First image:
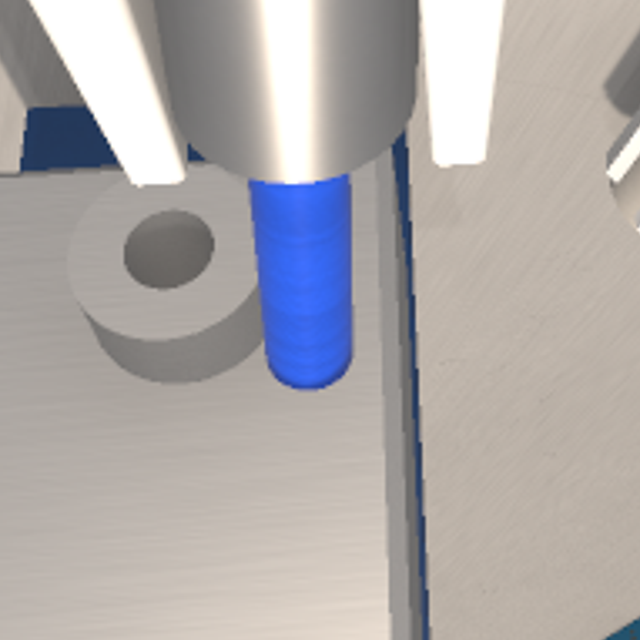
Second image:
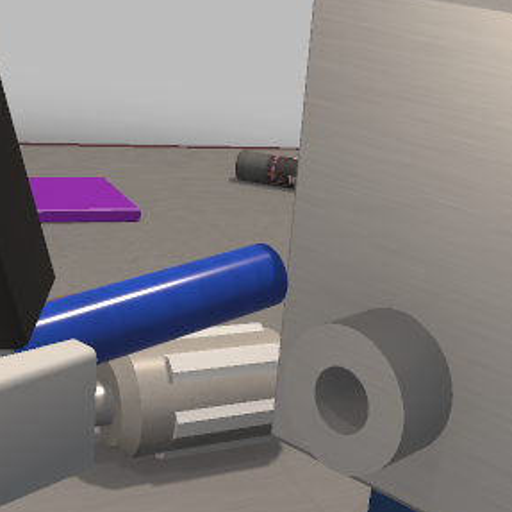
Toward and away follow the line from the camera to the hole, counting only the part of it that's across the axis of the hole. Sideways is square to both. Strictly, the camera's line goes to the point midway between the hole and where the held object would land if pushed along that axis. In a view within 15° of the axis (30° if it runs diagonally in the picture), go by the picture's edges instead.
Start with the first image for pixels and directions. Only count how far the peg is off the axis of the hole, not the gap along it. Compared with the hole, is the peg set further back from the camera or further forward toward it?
Further forward

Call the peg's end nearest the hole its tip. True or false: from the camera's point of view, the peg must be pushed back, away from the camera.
True

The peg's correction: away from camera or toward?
Away from the camera.

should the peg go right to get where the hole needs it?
no

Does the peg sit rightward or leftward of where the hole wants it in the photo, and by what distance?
Rightward, 10.1 mm

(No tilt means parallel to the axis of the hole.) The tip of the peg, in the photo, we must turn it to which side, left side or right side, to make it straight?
right

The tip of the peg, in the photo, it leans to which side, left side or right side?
left

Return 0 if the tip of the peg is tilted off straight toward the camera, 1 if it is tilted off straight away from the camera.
0

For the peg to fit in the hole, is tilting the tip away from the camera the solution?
Yes
